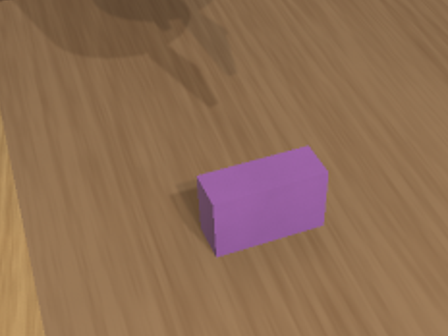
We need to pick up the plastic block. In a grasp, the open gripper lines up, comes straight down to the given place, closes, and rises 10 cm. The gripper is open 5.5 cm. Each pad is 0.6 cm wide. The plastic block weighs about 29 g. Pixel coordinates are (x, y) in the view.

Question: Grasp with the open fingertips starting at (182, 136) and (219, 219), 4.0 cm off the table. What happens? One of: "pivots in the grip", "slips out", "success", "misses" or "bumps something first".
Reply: misses
